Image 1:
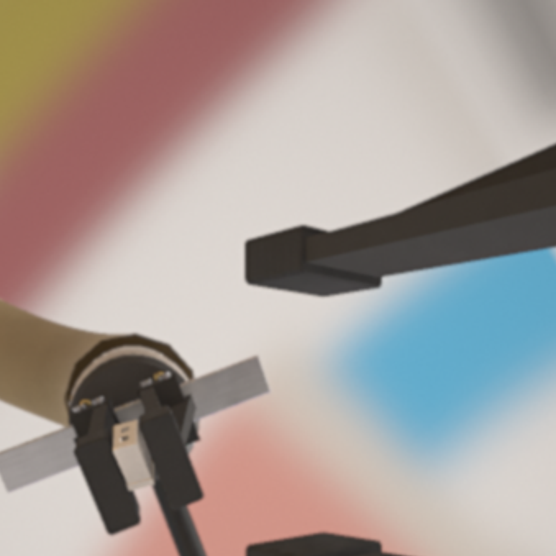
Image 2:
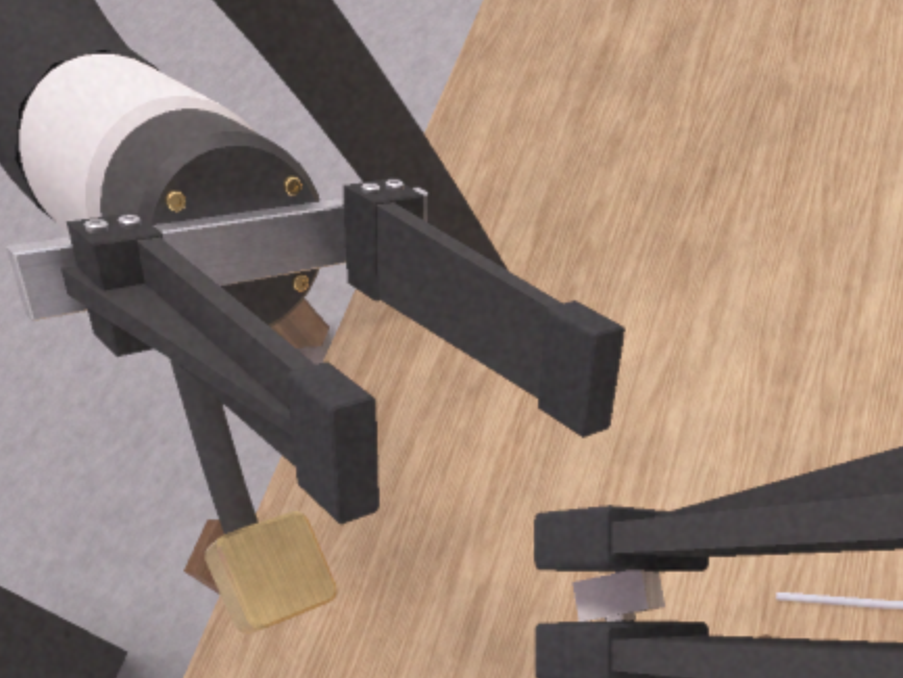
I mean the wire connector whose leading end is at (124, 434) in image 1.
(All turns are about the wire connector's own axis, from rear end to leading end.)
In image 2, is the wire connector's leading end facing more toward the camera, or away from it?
away
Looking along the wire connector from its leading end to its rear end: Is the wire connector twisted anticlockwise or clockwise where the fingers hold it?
clockwise
